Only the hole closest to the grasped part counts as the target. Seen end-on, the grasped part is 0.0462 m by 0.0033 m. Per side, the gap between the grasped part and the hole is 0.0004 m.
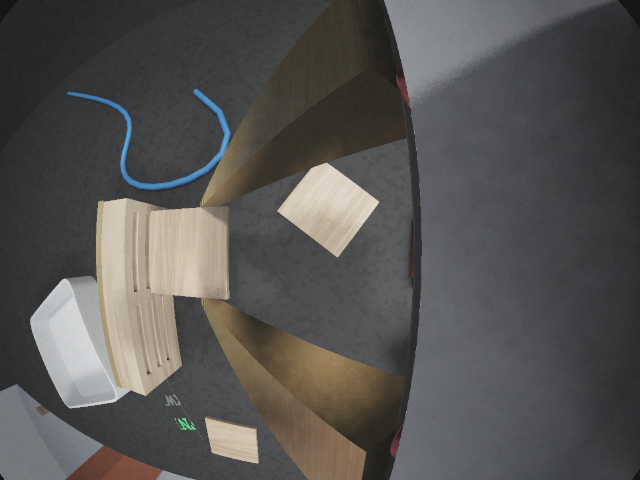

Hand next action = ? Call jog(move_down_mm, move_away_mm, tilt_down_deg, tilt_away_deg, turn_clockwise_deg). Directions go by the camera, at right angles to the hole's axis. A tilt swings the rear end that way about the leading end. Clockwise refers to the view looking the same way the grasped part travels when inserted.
jog(-0.1, 0.0, 0, 0, 0)
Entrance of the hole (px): [135, 251]
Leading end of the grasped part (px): [151, 252]
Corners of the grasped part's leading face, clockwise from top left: [150, 211], [153, 212], [154, 291], [150, 292]
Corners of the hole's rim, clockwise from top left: [134, 212], [138, 212], [138, 290], [134, 291]
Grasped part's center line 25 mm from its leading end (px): [185, 252]
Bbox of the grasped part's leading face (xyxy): [150, 211, 154, 292]
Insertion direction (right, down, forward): [-1.00, 0.00, 0.02]
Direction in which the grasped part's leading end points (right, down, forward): [-1.00, 0.00, 0.02]
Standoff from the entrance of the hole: 13.8 mm
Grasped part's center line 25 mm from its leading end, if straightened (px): [185, 252]
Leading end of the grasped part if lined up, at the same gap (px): [151, 251]
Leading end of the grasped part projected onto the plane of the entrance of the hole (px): [134, 251]
